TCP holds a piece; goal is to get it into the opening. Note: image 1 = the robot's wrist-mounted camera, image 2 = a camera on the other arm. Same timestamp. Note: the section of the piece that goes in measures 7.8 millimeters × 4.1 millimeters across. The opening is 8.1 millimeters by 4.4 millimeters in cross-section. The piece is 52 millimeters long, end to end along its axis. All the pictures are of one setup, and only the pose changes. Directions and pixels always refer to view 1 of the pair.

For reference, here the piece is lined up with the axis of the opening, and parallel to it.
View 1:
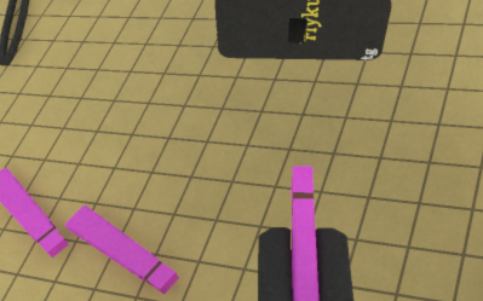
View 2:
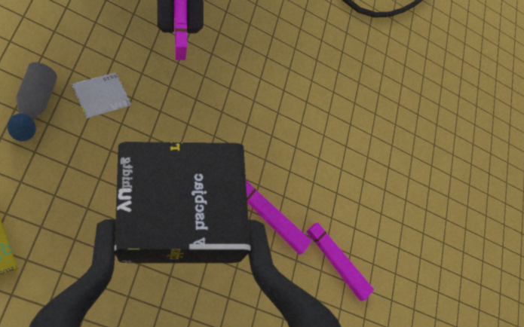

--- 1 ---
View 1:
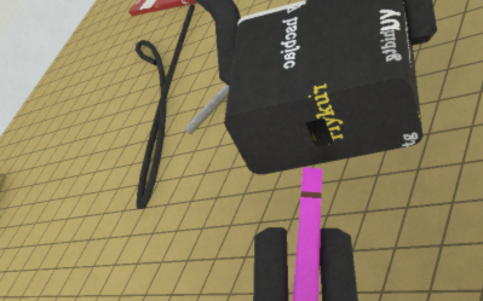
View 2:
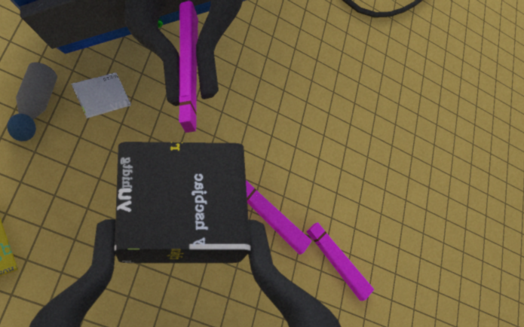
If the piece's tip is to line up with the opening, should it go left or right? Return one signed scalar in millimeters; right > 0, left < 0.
1.7
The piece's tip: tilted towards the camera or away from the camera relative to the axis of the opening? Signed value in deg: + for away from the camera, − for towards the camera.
-1.6
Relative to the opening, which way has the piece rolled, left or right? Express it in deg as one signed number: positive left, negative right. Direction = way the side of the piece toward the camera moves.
-20.4
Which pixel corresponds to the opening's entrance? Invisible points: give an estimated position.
[320, 133]

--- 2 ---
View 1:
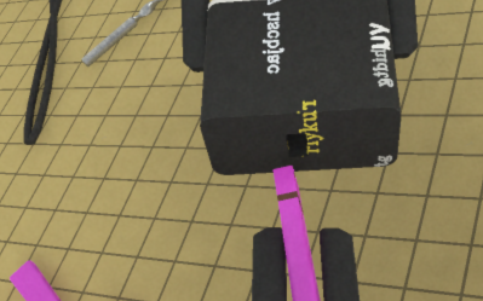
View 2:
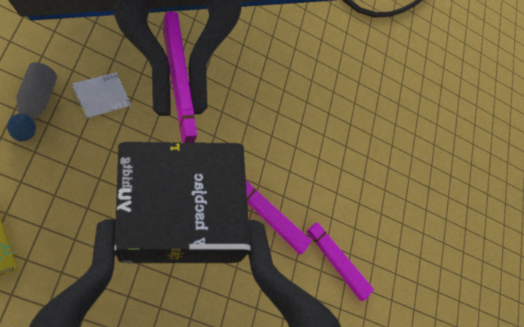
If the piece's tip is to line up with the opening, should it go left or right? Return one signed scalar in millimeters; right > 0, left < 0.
2.6
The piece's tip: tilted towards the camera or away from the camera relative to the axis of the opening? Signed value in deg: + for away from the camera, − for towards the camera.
0.7
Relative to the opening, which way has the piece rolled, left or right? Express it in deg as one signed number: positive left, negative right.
5.7
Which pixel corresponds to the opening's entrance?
[297, 145]

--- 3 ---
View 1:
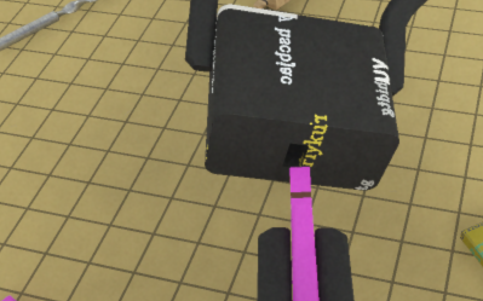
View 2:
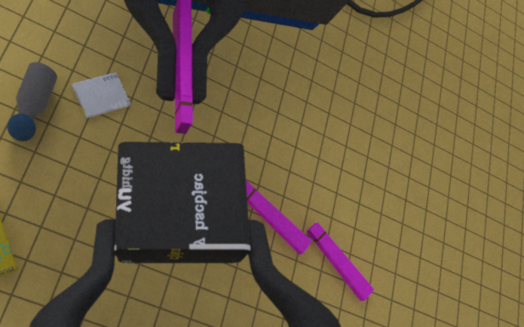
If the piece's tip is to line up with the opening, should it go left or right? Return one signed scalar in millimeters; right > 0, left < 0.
-0.7
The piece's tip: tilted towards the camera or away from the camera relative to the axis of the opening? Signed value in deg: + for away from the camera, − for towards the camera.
0.1
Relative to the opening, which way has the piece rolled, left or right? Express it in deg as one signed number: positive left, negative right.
12.9
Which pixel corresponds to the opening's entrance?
[295, 156]

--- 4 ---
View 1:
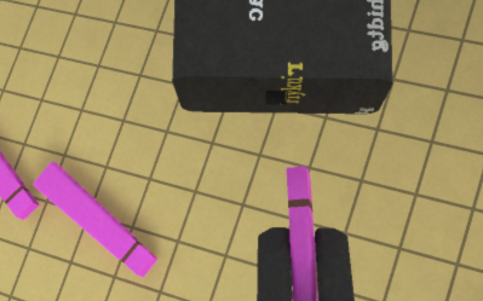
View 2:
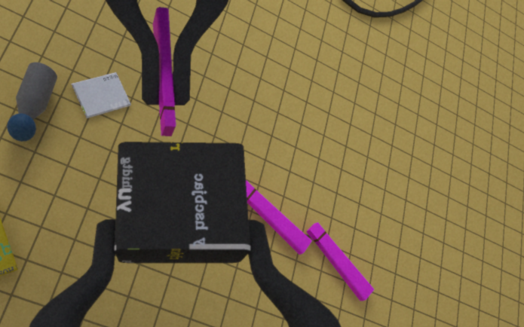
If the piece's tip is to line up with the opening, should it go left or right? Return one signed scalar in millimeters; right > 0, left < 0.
-4.4
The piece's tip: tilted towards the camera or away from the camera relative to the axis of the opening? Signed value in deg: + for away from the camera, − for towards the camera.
-0.1
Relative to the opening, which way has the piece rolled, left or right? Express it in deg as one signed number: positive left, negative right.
9.7
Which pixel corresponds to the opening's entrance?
[276, 97]
